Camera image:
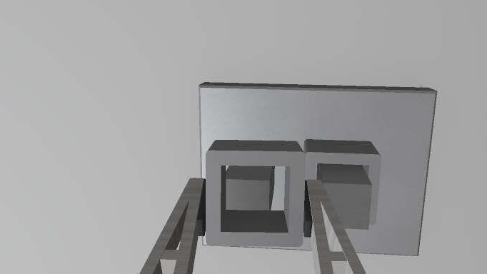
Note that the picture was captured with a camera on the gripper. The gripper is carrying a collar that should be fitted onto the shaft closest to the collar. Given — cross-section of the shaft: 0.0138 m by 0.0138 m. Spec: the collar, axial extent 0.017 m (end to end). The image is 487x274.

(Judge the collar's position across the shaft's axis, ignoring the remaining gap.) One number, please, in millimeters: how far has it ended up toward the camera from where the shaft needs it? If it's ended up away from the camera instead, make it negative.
+7.8 mm

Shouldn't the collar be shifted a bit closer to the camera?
No

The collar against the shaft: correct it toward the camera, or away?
away

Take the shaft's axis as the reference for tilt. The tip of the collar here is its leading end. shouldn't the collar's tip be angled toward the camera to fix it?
yes

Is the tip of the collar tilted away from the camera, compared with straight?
Yes

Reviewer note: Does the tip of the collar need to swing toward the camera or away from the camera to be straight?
The tip needs to swing 7° toward the camera.

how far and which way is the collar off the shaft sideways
1.1 mm right

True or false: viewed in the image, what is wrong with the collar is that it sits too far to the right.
True

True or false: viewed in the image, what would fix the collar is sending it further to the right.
False

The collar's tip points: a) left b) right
a

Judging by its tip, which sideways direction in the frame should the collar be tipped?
Right
